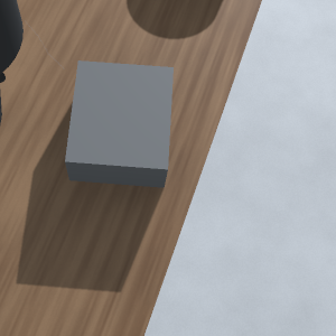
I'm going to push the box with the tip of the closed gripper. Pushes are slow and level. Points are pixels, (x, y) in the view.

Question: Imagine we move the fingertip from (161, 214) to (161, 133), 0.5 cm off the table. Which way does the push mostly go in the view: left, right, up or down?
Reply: up

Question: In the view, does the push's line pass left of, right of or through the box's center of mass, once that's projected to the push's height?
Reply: Right of it

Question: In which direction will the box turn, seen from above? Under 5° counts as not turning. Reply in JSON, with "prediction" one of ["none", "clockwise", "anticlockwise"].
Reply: {"prediction": "anticlockwise"}
